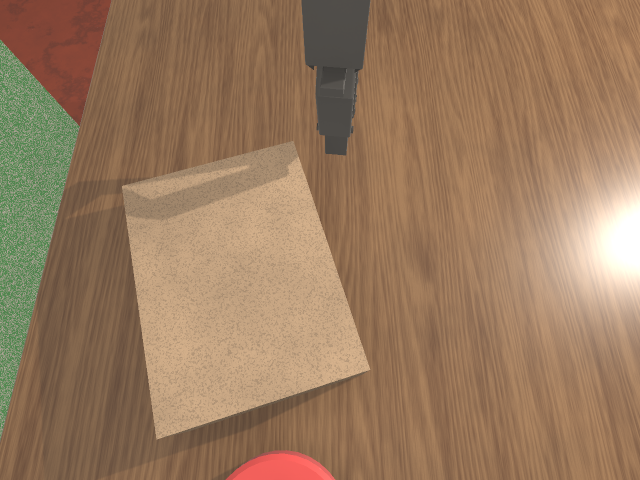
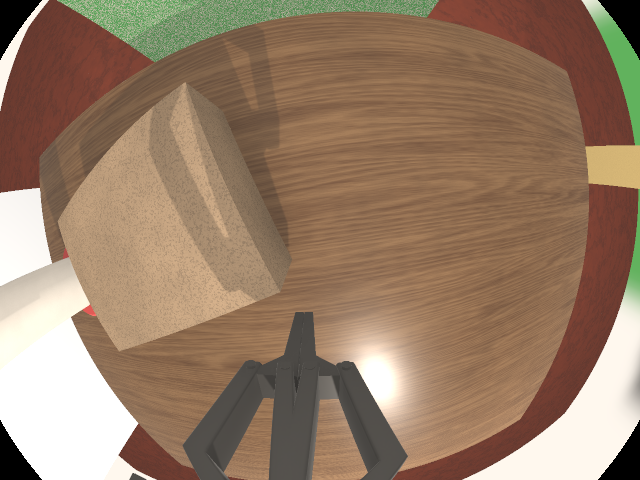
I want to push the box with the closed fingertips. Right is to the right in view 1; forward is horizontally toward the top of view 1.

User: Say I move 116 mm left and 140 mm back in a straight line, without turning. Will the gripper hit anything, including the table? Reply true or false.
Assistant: true
